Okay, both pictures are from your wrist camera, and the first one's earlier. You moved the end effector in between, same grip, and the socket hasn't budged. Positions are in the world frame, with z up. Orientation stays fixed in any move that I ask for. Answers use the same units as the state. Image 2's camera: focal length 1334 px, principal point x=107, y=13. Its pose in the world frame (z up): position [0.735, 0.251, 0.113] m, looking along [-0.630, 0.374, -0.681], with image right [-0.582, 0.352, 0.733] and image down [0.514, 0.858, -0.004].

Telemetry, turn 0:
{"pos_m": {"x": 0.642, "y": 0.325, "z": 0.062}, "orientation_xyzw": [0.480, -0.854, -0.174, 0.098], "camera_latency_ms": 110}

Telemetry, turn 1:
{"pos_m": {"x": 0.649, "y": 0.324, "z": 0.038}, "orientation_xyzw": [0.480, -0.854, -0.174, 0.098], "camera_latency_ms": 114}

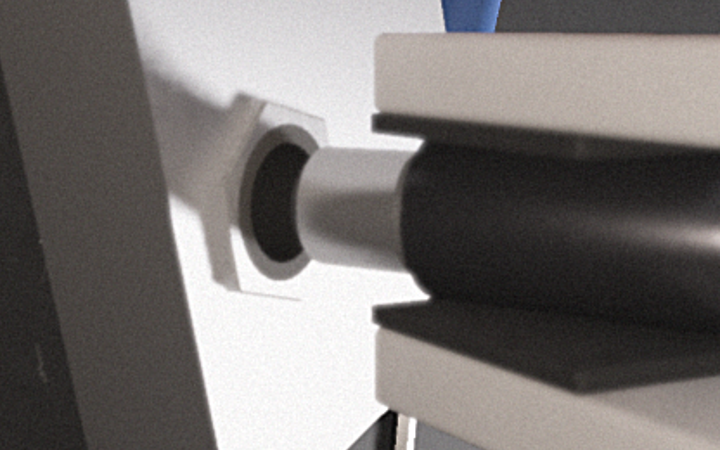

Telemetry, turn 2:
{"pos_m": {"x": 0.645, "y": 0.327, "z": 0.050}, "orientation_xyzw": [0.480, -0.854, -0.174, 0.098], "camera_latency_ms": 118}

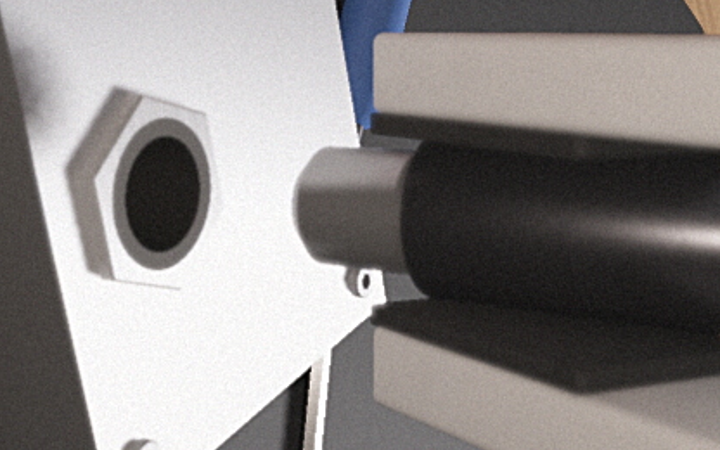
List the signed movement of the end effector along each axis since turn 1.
{"x": -0.004, "y": 0.003, "z": 0.012}
